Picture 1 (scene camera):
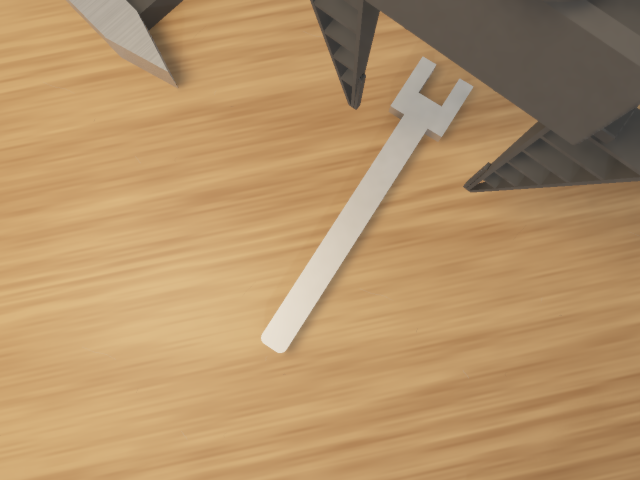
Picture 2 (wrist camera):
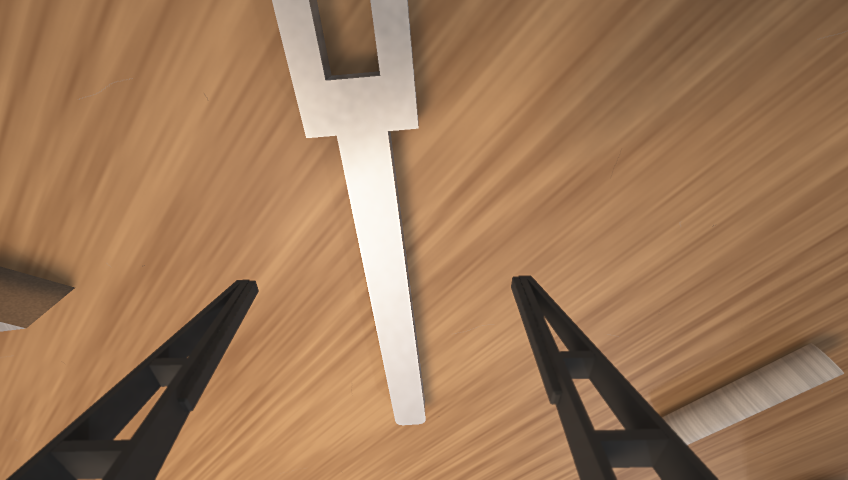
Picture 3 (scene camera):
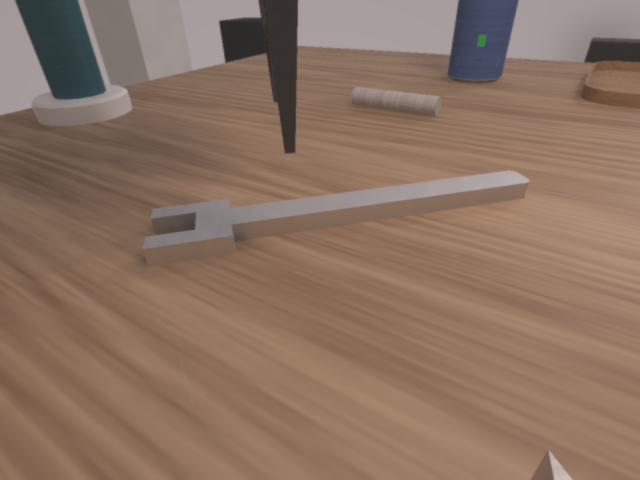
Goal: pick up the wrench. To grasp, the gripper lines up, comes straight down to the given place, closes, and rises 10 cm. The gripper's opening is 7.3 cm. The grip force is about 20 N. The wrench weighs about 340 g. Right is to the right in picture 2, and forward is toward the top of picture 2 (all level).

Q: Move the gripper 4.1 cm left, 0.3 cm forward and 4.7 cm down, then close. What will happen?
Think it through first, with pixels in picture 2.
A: Open fingertips: (192, 205) and (380, 202)
Their height above the table: 0.7 cm
Way in: a finger hits the wrench at (384, 209).
Answer: A finger hits the wrench on the way in.
